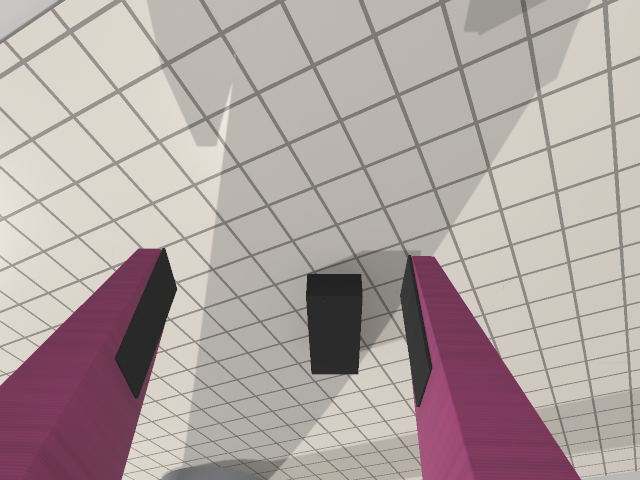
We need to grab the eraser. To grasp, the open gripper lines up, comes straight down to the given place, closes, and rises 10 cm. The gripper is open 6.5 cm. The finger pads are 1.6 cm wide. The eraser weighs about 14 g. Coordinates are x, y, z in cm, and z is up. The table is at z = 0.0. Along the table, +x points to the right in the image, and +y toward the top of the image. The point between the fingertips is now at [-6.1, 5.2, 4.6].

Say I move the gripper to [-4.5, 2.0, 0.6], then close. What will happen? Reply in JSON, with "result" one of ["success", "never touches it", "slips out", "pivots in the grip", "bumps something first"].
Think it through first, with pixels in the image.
Open fingertips: [256, 254] and [420, 258]
Their height above the table: 0.6 cm
Way in: clear.
Between the pads: nothing. They close 0.7 cm to the side of it.
Answer: {"result": "never touches it"}

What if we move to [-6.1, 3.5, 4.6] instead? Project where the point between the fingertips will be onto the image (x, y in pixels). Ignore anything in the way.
[290, 311]
